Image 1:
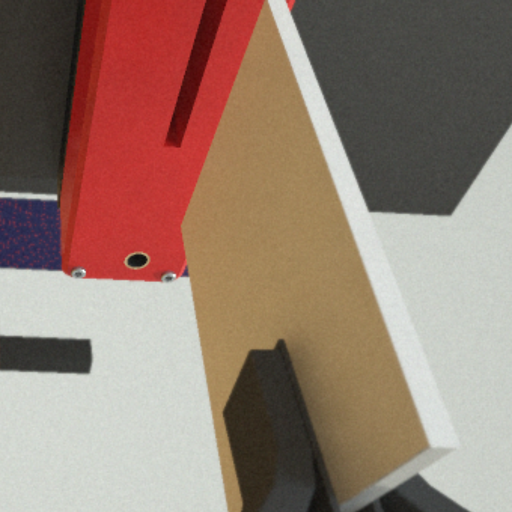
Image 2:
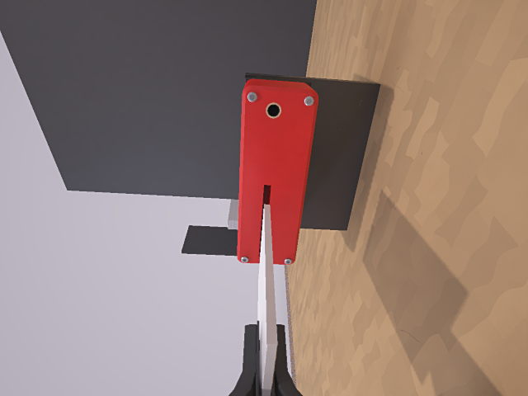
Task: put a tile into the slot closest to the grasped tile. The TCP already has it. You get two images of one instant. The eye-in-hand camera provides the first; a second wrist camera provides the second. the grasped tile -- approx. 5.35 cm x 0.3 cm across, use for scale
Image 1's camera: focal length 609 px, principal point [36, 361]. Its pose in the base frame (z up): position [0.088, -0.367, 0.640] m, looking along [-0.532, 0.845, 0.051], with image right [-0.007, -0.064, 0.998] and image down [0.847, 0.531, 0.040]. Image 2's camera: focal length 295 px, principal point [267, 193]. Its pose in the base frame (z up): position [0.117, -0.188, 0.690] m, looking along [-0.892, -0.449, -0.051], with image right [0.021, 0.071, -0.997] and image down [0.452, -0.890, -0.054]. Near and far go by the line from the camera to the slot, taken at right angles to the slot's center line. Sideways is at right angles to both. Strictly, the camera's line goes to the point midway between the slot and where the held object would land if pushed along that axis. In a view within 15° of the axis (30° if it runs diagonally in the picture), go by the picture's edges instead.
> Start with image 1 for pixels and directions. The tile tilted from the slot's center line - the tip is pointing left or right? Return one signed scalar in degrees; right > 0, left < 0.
0.0

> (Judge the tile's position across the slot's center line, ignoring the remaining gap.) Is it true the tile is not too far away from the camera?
No

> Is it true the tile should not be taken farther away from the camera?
Yes

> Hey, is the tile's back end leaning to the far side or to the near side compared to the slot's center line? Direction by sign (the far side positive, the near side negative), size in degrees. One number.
0.3

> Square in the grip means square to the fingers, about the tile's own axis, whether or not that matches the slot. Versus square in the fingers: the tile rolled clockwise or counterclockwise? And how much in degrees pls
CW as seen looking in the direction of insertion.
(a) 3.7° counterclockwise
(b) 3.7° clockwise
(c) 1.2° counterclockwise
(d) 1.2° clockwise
b
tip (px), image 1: [222, 131]
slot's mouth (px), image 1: [202, 45]
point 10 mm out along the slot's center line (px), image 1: [209, 72]
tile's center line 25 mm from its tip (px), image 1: [244, 221]
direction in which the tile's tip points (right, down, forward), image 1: [0.00, -0.85, 0.53]
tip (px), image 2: [263, 245]
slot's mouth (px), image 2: [264, 223]
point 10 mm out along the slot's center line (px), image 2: [264, 231]
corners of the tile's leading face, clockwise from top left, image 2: [264, 204], [269, 204], [263, 281], [258, 281]
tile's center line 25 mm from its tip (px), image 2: [264, 276]
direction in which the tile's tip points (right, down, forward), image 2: [-0.02, -0.45, 0.89]
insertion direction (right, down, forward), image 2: [-0.02, -0.45, 0.89]
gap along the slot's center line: 27.0 mm
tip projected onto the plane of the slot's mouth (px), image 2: [263, 220]
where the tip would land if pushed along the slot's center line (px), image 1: [204, 55]

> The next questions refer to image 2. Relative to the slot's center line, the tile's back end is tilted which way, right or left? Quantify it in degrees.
0.1° left

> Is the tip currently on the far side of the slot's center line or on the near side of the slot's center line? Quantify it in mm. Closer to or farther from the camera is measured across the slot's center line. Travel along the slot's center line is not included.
2.2 mm to the near side

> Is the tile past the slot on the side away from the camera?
No
